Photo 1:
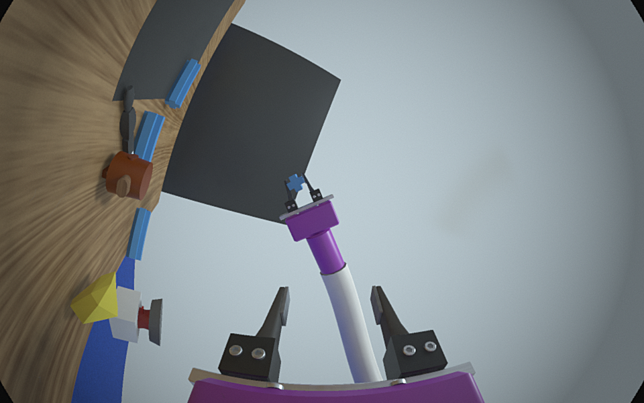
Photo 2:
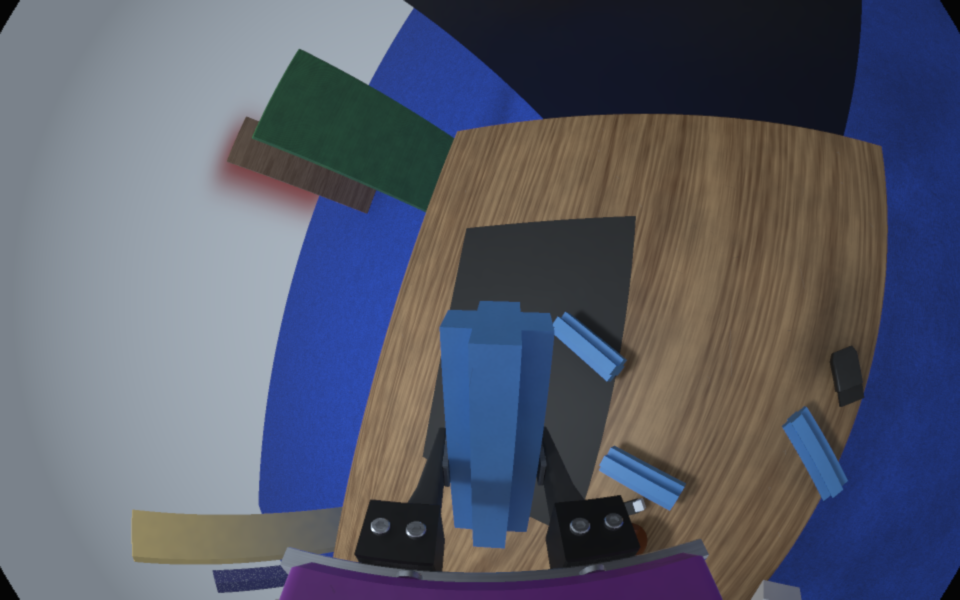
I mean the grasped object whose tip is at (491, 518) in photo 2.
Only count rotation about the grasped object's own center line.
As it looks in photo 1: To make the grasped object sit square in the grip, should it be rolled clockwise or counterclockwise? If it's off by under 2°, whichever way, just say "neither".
Clockwise

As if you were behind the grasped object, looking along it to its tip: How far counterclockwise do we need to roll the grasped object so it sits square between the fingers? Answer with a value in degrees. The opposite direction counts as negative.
5.3

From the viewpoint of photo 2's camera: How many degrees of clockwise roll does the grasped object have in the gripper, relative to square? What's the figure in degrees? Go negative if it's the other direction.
5.3
